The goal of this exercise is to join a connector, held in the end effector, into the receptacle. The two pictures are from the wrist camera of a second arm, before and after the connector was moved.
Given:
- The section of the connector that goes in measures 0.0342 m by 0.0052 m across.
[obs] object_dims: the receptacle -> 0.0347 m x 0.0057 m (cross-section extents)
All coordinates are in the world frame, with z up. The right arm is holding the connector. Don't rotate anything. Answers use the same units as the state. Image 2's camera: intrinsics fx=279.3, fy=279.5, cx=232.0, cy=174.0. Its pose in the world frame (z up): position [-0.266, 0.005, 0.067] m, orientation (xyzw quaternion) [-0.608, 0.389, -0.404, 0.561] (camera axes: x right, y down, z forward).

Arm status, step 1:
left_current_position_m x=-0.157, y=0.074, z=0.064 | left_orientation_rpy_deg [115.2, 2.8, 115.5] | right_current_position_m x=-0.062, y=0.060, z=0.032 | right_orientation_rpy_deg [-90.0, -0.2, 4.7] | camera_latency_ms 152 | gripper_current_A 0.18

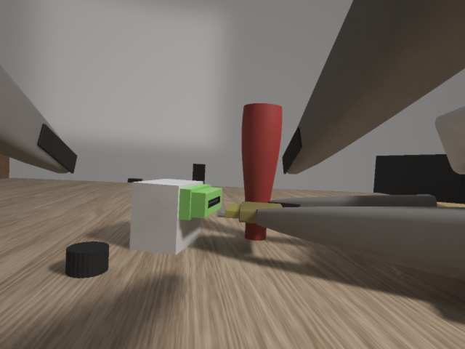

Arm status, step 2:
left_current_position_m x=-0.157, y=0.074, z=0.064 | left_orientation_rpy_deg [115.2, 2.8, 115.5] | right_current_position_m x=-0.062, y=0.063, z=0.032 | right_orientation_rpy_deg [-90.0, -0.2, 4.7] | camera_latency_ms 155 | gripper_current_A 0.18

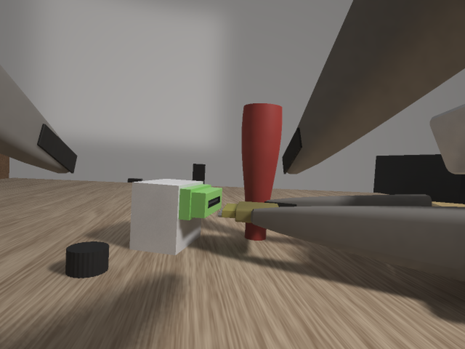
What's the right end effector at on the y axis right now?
0.063

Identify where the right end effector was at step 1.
x=-0.062, y=0.060, z=0.032

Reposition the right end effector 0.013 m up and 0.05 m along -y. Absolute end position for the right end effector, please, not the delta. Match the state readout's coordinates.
x=-0.062, y=0.013, z=0.045
